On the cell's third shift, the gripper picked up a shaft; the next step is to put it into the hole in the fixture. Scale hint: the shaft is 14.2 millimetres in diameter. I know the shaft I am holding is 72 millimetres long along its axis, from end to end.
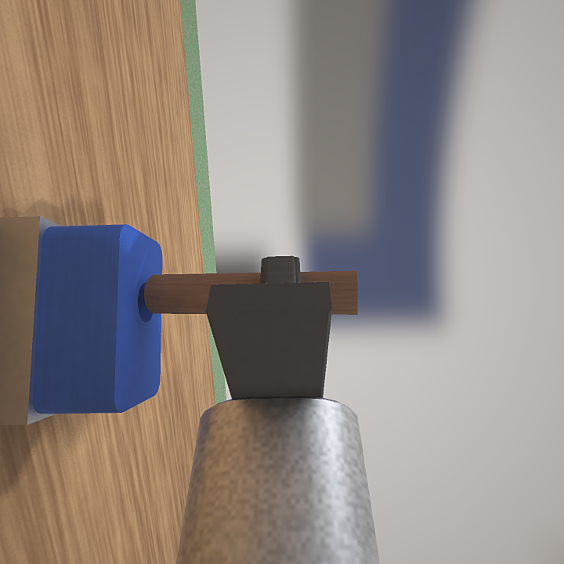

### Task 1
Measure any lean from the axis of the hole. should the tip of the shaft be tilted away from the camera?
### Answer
no

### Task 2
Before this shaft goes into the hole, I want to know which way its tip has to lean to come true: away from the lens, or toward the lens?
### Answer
Toward the lens

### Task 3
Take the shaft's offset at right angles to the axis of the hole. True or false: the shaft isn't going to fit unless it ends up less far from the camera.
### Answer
False

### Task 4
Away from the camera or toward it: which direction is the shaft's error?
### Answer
Toward the camera.

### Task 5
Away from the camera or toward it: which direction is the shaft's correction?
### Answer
Away from the camera.

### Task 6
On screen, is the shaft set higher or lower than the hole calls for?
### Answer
higher
